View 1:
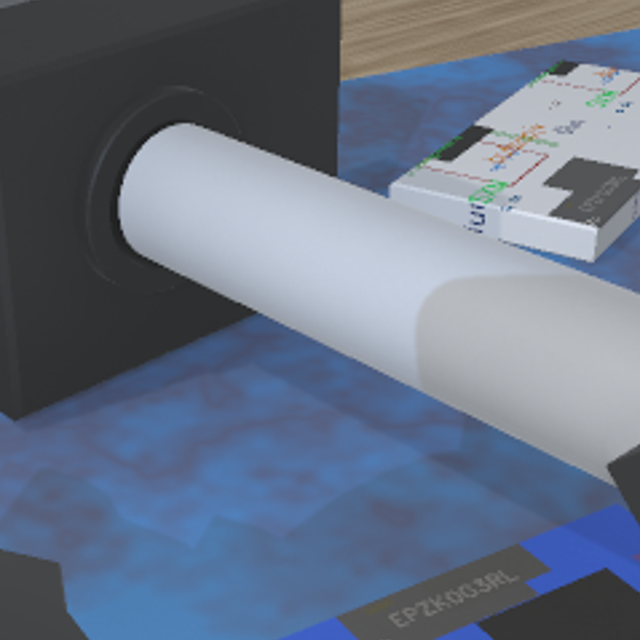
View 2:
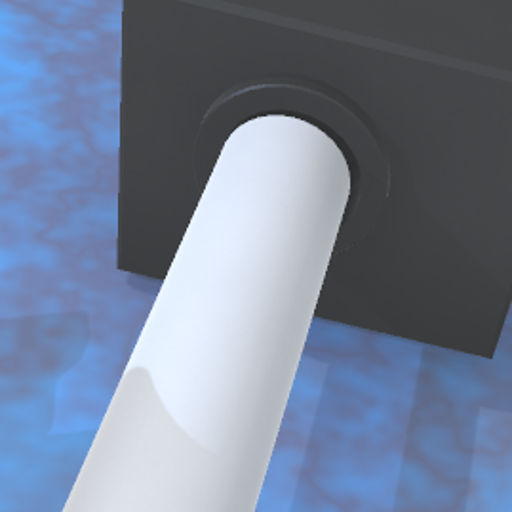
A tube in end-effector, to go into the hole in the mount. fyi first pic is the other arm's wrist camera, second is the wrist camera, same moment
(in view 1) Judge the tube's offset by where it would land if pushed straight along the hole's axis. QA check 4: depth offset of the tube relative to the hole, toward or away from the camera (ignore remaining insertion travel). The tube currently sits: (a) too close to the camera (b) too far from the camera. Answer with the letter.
a
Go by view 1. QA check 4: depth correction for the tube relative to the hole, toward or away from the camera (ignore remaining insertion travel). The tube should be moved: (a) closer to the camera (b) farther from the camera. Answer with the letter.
b
